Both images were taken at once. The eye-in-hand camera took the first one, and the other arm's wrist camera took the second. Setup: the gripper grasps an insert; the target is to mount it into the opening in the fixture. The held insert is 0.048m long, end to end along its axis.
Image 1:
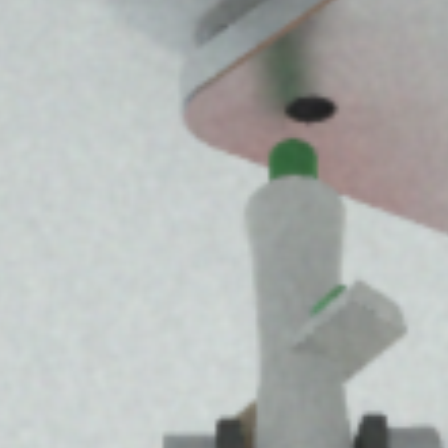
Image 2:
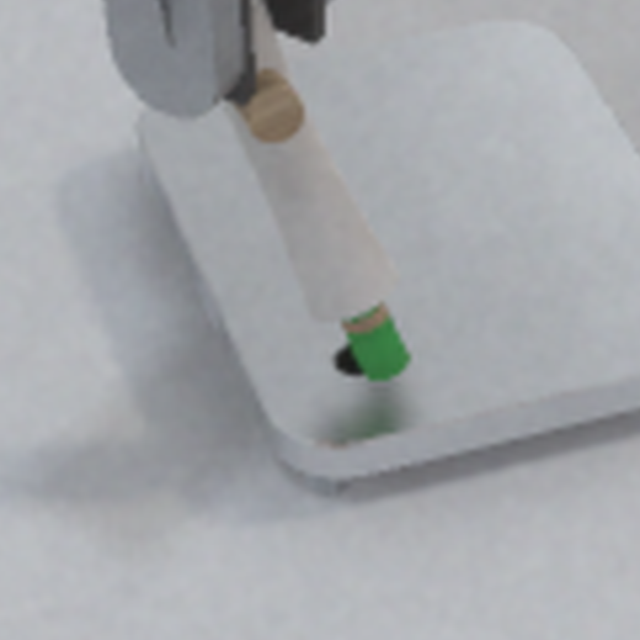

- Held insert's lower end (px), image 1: [292, 157]
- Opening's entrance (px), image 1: [311, 109]
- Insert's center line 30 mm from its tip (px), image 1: [300, 372]
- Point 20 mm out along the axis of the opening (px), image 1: [323, 297]
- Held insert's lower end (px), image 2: [388, 367]
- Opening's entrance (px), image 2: [357, 360]
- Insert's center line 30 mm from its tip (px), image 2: [268, 116]
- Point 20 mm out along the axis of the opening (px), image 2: [353, 207]
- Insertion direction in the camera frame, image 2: [0.00, 0.67, 0.74]
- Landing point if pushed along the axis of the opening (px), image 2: [388, 386]
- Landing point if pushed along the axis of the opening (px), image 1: [291, 135]
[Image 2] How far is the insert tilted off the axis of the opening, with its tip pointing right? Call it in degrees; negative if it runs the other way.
21
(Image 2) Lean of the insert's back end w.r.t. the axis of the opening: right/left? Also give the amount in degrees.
Left, 21°
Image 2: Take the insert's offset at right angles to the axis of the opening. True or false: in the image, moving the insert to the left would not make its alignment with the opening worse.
True
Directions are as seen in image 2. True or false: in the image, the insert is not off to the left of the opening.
True
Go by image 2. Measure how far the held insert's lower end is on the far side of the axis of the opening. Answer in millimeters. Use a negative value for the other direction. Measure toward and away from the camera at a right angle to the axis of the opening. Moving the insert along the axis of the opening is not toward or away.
-4
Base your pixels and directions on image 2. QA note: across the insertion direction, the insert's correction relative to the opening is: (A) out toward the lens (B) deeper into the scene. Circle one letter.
B
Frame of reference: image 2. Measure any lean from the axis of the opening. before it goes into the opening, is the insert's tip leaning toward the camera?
yes
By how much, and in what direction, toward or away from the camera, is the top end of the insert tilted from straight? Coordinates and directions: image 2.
11° away from the camera
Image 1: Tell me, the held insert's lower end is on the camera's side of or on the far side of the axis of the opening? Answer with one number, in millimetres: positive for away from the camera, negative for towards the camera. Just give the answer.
5
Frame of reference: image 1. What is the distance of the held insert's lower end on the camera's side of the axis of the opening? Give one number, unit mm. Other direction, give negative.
-5
